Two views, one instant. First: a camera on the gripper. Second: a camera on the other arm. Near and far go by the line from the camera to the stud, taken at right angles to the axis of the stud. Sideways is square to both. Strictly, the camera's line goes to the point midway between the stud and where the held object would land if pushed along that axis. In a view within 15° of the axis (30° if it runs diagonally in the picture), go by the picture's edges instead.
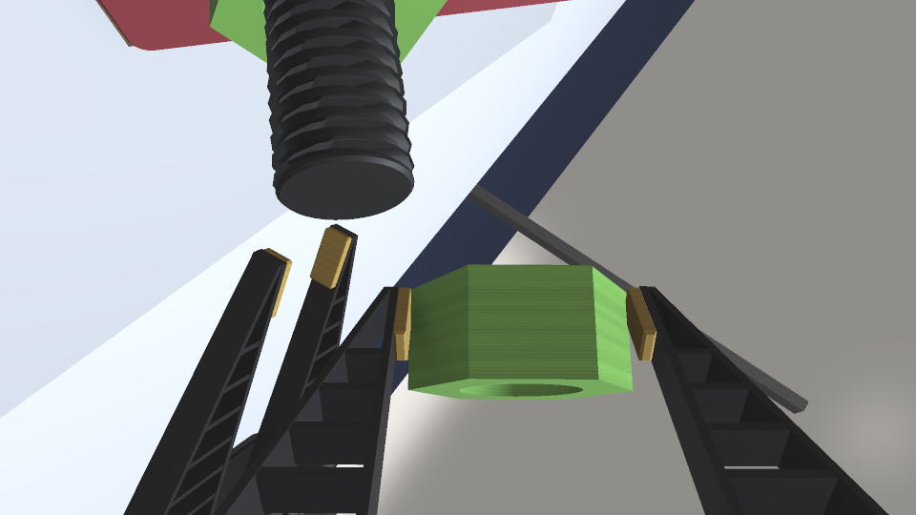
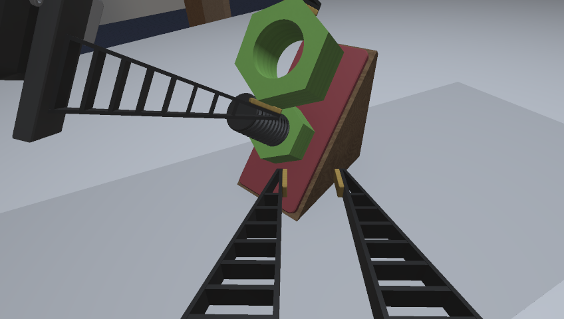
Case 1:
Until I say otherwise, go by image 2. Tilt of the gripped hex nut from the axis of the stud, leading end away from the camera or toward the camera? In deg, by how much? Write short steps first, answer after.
If it were straight, the gripped hex nut would be seen about 39° from end-on
It's seen about 33° from end-on
Its rear end leans 39 - 33 = 6° toward the camera, so its leading end points away from the camera
Answer: 6° away
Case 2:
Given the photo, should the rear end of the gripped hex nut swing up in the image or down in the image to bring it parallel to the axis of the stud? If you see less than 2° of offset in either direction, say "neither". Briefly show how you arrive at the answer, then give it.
Leading end at [298, 65]
20 mm back along its center line: [277, 49]
If it were straight, that would be at [277, 42]
The difference has a component of 5.8 px down in the image
At about 2.52 px/mm, that's 5.8 / 2.52 = 2.3 mm
Its rear end leans asin(2.3 / 20) = 7° that way, so its leading end points up in the image
Answer: Up
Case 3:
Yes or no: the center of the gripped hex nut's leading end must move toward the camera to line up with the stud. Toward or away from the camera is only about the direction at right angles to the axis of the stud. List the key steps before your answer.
Image 2: leading end at [298, 65], stud at [241, 111]
Image 1: leading end at [518, 290], stud at [346, 193]
Let g be the gap along the axis, d the offset away from image 2's camera, and s the offset downward in image 2
s ≈ -36.4 mm
In image 2 it looks -13.8 mm out along the axis: 0.68 g + 0.72 d + 0.12 s = -13.8
In image 1 it looks 22.4 mm out along the axis: 0.9 g - 0.44 d - 0.06 s = 22.4
Solving: g = 11.0 mm, d = -23.5 mm
Answer: No
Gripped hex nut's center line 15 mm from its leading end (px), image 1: [519, 363]
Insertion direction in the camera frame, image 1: [-0.13, -0.93, 0.34]
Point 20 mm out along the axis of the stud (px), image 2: [217, 98]
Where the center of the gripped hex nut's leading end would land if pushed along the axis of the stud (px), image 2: [308, 76]
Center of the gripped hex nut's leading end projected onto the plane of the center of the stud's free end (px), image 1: [509, 240]
